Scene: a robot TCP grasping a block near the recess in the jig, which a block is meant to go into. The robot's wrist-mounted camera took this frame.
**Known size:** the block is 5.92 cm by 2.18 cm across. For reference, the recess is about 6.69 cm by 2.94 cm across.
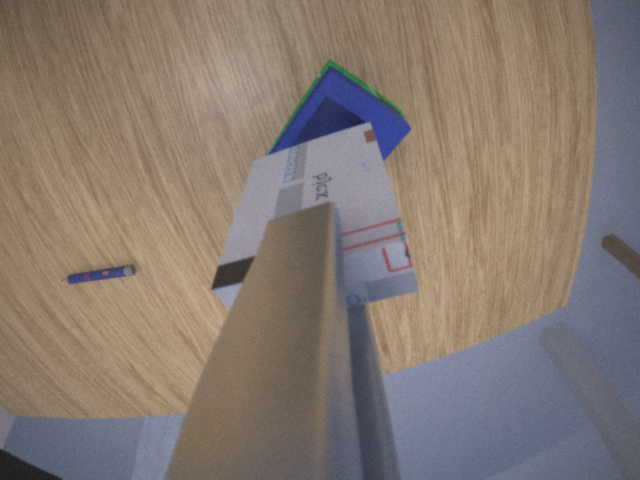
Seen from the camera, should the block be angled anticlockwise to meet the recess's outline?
Yes

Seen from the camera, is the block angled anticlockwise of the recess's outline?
No

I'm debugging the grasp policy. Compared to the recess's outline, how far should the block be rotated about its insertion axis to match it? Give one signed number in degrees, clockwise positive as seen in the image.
-36°

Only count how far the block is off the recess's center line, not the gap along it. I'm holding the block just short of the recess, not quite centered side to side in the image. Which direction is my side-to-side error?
Rightward.

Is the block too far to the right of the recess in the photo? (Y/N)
Y

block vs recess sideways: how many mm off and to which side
1.4 mm, right

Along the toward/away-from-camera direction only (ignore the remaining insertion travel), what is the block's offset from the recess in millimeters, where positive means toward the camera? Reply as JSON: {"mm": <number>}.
{"mm": 15.5}

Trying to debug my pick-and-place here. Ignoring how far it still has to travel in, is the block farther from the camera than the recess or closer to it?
Closer

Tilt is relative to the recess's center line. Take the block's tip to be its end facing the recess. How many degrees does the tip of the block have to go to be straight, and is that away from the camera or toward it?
2°, away from the camera
